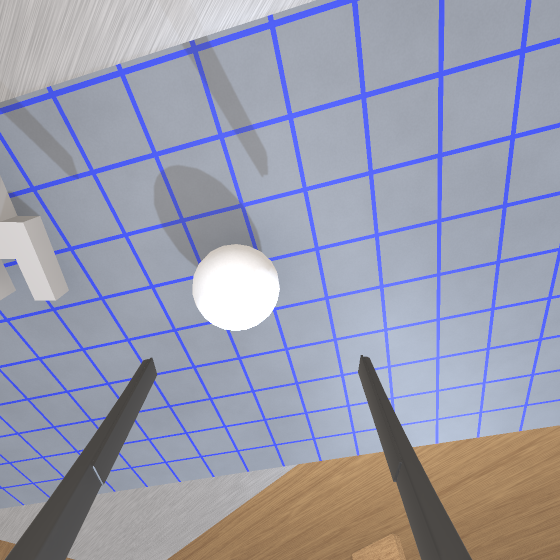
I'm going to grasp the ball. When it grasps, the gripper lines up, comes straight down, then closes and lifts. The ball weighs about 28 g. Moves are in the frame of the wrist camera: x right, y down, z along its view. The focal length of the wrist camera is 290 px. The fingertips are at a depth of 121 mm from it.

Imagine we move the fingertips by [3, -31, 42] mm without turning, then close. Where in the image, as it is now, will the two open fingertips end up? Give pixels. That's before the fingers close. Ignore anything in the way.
[192, 289] and [343, 287]

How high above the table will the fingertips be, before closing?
12 mm

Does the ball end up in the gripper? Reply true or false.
true
